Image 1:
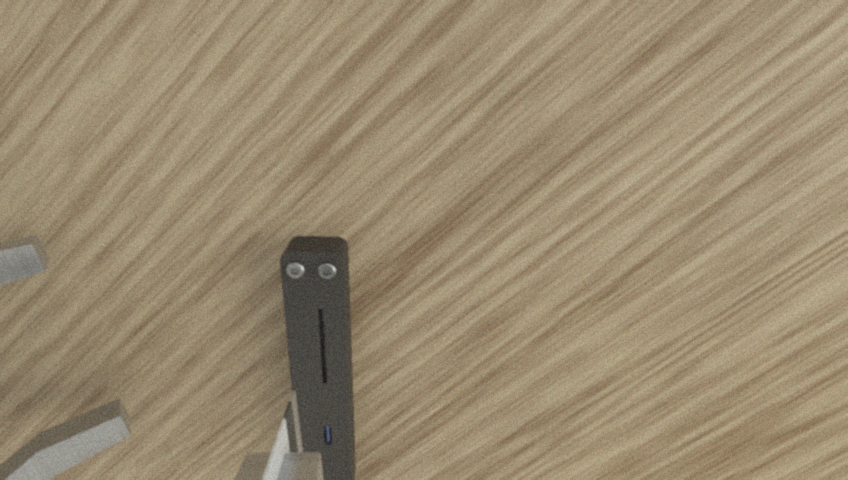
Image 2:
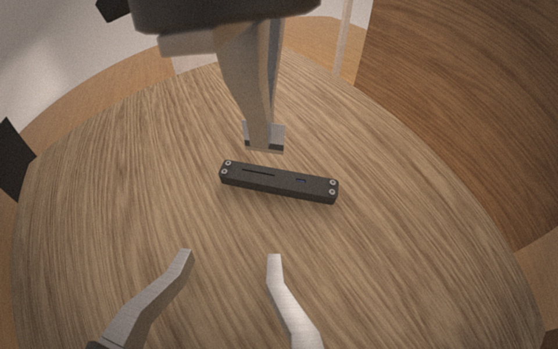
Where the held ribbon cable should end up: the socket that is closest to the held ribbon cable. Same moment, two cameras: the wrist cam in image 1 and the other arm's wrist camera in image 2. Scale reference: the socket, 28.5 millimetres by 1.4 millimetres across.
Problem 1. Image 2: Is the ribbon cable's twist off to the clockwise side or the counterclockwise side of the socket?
counterclockwise
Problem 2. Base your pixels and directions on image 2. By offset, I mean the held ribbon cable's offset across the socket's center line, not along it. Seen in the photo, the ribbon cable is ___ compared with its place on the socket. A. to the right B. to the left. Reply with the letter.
A
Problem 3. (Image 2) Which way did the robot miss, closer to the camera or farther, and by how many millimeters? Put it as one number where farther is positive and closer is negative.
-3.7 mm
